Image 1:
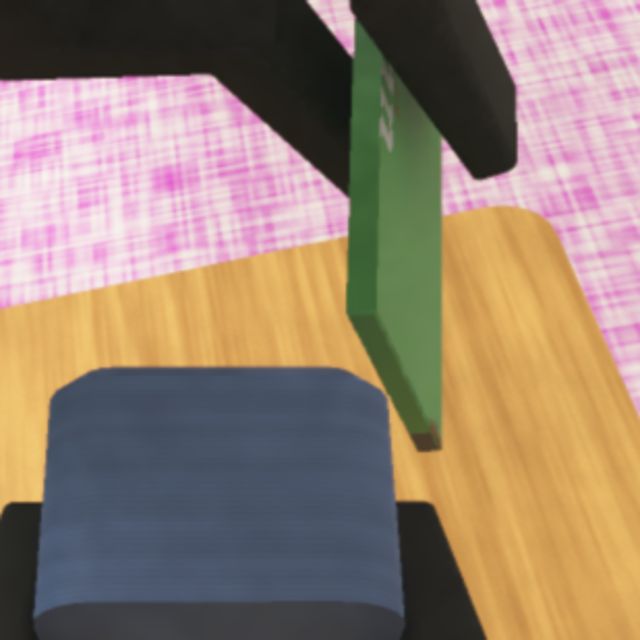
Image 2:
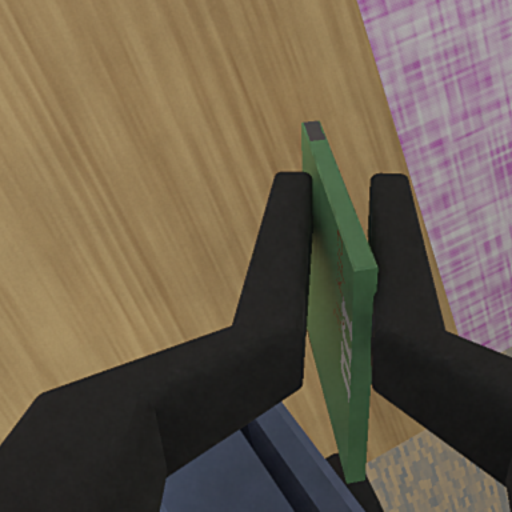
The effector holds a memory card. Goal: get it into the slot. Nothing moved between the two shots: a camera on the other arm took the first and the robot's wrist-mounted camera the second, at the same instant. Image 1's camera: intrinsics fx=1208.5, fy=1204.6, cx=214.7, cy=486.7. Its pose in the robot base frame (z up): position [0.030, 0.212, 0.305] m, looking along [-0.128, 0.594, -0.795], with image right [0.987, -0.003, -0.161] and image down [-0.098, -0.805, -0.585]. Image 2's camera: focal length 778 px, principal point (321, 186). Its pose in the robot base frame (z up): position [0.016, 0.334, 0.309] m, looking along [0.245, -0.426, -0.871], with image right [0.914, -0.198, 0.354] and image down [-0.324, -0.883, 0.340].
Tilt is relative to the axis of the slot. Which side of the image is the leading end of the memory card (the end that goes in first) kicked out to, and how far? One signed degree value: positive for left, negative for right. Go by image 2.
5.5°

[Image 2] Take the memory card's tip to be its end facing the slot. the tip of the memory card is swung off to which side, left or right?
left

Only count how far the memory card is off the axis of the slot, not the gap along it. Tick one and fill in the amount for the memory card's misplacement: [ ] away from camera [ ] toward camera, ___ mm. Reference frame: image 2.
Away from camera, 3 mm

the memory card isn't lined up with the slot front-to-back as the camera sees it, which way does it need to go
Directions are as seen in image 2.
forward, toward the camera

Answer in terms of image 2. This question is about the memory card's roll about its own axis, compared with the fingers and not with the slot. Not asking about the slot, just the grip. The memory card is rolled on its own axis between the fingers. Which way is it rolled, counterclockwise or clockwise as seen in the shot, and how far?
Counterclockwise, 13.8°

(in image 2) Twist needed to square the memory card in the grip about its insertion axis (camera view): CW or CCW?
CW

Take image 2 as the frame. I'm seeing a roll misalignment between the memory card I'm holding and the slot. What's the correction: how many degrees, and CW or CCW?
19.8° CCW

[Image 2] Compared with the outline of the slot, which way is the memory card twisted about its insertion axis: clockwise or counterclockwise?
It's twisted clockwise.

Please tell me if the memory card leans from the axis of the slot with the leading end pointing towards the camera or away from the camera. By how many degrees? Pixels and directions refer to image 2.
away, 3.5°

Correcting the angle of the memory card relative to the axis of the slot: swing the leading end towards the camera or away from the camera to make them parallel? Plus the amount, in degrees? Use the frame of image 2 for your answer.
towards, 3.5°
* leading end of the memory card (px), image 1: (399, 391)
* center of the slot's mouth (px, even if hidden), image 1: (283, 474)
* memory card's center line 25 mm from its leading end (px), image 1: (402, 116)
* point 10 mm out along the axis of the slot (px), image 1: (279, 356)
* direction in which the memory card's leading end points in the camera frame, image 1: [-0.07, 0.93, -0.36]
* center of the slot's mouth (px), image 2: (276, 467)
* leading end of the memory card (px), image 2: (332, 395)
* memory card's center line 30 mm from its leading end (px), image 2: (334, 201)
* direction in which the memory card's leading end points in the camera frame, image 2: [0.00, 0.80, 0.60]
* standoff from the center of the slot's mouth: 7 mm
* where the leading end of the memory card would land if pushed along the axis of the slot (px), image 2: (337, 432)
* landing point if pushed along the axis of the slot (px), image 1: (405, 473)

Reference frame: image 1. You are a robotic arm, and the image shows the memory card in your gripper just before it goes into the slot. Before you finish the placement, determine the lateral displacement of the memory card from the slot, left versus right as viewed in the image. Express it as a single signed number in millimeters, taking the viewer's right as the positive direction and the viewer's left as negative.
+9 mm
